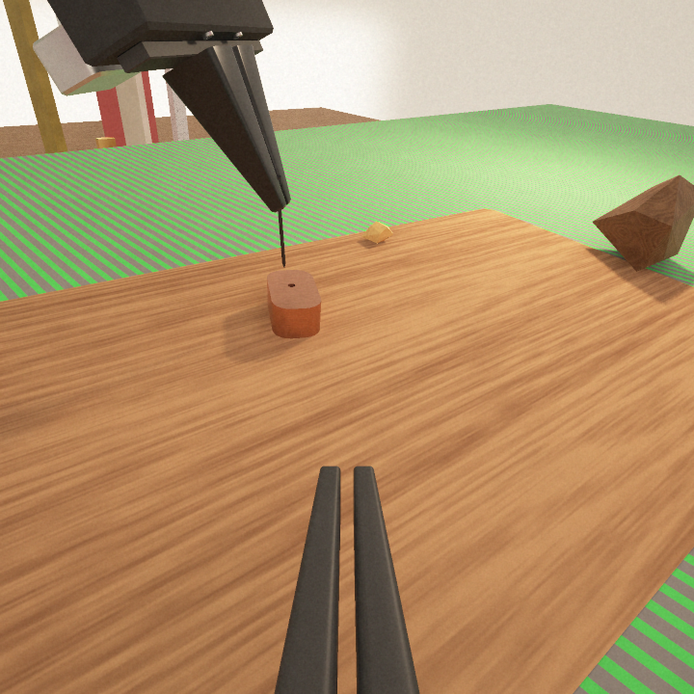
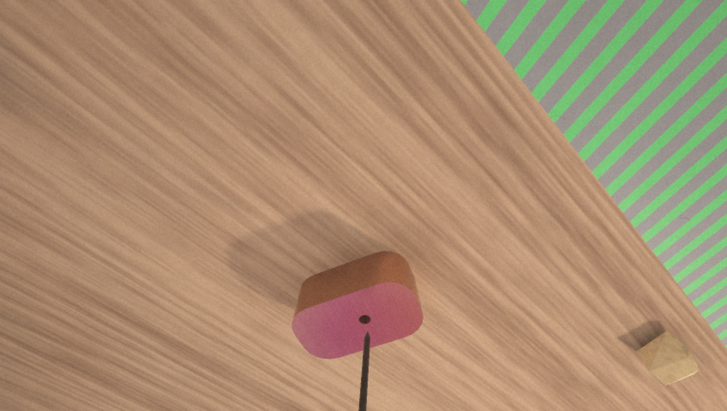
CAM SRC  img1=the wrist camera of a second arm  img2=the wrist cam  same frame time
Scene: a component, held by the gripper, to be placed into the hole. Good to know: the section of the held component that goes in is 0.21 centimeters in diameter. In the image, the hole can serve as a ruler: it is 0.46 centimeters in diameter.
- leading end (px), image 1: [284, 268]
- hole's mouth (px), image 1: [291, 285]
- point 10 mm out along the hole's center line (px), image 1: [291, 270]
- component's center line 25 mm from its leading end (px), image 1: [281, 229]
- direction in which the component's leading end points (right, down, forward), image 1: [-0.01, 0.79, 0.62]
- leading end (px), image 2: [367, 331]
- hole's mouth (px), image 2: [364, 319]
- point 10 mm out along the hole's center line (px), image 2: [365, 340]
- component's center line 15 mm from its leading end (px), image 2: [365, 367]
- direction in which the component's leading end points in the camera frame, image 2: [0.06, -0.40, 0.92]
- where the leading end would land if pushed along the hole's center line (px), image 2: [367, 310]
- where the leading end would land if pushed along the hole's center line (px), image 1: [284, 283]
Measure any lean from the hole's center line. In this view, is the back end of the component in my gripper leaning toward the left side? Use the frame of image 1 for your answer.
Yes
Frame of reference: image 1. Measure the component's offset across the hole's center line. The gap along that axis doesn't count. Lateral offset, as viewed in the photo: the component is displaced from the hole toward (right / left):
Left
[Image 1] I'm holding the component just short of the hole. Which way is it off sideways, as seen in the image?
Left.
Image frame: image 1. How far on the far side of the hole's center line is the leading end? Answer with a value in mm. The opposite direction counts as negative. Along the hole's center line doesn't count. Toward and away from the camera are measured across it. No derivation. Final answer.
2
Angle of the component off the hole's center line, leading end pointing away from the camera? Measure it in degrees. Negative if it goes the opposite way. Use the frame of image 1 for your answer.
3
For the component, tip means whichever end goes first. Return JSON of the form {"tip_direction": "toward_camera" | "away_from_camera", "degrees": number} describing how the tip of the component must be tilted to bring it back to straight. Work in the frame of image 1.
{"tip_direction": "toward_camera", "degrees": 3}
